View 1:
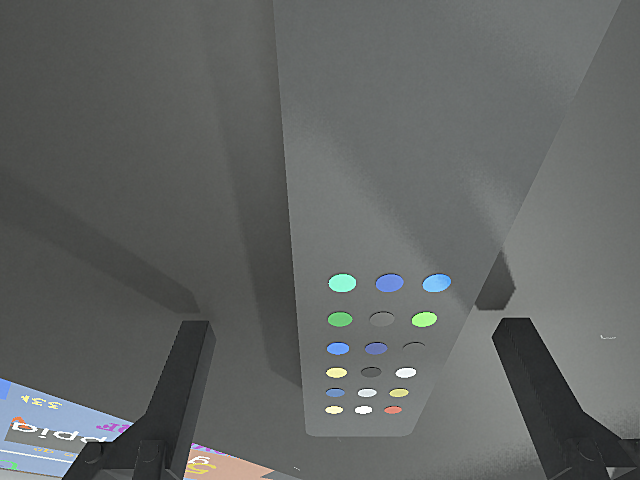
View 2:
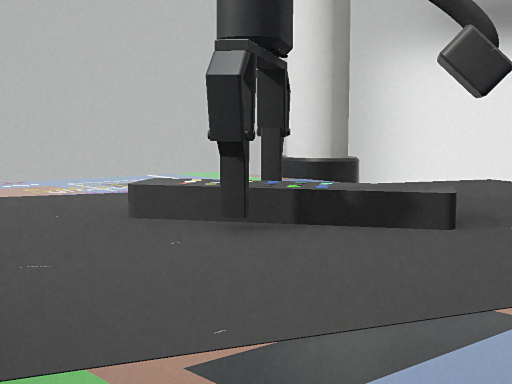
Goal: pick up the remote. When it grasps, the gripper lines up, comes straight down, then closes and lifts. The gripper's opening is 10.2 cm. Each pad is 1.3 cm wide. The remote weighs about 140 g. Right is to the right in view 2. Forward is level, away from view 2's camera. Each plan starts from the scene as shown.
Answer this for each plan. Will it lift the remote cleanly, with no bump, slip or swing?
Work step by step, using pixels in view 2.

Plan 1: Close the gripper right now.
Open fingertips: (236, 215) and (270, 195)
Their height above the table: 0.7 cm
Way in: clear.
The fingers overlap it by 1.3 cm from their tips.
Width at the pads: 4.8 cm
Once gripped, the pads press on it head-on.
Weight: about 140 g
Center of mass: (289, 201), 2.2 cm horizontally from the middle of where it's gripped
The pads can hold that.
Answer: Yes.

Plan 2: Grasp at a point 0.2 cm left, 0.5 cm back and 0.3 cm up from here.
Open fingertips: (231, 210) and (266, 191)
Their height above the table: 1.0 cm
Way in: clear.
The fingers overlap it by 1.0 cm from their tips.
Width at the pads: 4.8 cm
Once gripped, the pads press on it head-on.
Weight: about 140 g
Center of mass: (289, 201), 2.4 cm horizontally from the middle of where it's gripped
The pads can hold that.
Answer: Yes.

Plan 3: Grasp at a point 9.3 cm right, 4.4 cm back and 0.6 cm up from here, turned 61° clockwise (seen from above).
Open fingertips: (342, 207) and (511, 202)
Their height above the table: 1.2 cm
Way in: clear.
The fingers overlap it by 0.7 cm from their tips.
They meet a corner or a slope.
That's too steep for friction to hold.
Answer: No.

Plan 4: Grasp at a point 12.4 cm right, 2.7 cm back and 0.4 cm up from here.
Open fingertips: (492, 216) and (469, 195)
Their height above the table: 1.1 cm
Way in: clear.
Between the pads: nothing. They close 0.7 cm to the side of it.
Answer: No.

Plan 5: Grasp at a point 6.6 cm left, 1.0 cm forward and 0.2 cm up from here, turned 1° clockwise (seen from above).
Open fingertips: (113, 208) and (173, 191)
Their height above the table: 0.8 cm
Way in: clear.
The fingers overlap it by 1.1 cm from their tips.
Width at the pads: 4.7 cm
Once gripped, the pads press on it head-on.
Weight: about 140 g
Center of mass: (289, 201), 8.9 cm horizontally from the middle of where it's gripped
The pads can hold that.
Answer: Yes.

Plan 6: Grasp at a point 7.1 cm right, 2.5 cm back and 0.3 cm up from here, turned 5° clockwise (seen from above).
Open fingertips: (373, 216) and (390, 195)
Their height above the table: 1.0 cm
Way in: clear.
The fingers overlap it by 0.9 cm from their tips.
Width at the pads: 4.8 cm
Once gripped, the pads press on it head-on.
Weight: about 140 g
Center of mass: (289, 201), 5.4 cm horizontally from the middle of where it's gripped
The pads can hold that.
Answer: Yes.

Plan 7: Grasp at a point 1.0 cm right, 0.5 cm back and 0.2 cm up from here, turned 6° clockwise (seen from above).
Open fingertips: (246, 212) and (292, 193)
Their height above the table: 0.9 cm
Way in: clear.
The fingers overlap it by 1.1 cm from their tips.
Width at the pads: 4.8 cm
Once gripped, the pads press on it head-on.
Weight: about 140 g
Center of mass: (289, 201), 1.1 cm horizontally from the middle of where it's gripped
The pads can hold that.
Answer: Yes.

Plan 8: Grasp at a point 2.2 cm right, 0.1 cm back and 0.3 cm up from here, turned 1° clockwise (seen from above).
Open fingertips: (278, 211) and (304, 192)
Their height above the table: 0.9 cm
Way in: clear.
The fingers overlap it by 1.1 cm from their tips.
Width at the pads: 4.8 cm
Once gripped, the pads press on it head-on.
Weight: about 140 g
Center of mass: (289, 201), 0.2 cm horizontally from the middle of where it's gripped
The pads can hold that.
Answer: Yes.
